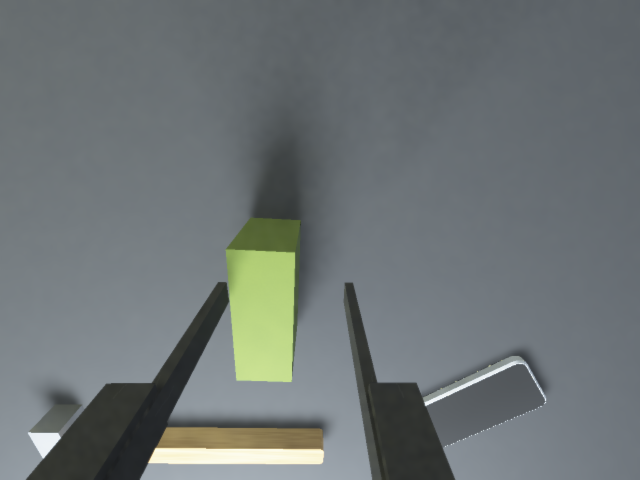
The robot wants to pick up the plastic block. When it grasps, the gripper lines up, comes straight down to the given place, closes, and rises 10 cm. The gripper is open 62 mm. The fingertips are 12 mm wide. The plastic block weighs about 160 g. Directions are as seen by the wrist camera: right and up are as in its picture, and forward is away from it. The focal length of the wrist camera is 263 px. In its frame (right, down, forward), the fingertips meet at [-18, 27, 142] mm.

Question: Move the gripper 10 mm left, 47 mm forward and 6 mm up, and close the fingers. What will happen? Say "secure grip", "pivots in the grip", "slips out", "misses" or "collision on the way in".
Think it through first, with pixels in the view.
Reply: Open fingertips: [237, 269] and [323, 269]
Their height above the table: 10 mm
Way in: clear.
The fingers overlap it by 44 mm from their tips.
Width at the pads: 35 mm
Once gripped, the pads press on it head-on.
Weight: about 160 g
Center of mass: [270, 296], 11 mm horizontally from the middle of where it's gripped
The pads can hold that.
Answer: secure grip

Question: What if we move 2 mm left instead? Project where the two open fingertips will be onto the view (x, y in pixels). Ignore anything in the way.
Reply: [225, 290] and [341, 291]

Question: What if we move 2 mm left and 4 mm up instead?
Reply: [224, 284] and [339, 284]

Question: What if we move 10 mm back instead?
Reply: [221, 294] and [345, 295]

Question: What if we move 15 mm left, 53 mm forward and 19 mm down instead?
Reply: [233, 302] and [317, 303]

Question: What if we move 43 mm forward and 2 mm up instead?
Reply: [249, 276] and [338, 276]

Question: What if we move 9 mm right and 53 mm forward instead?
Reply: [265, 276] and [349, 277]
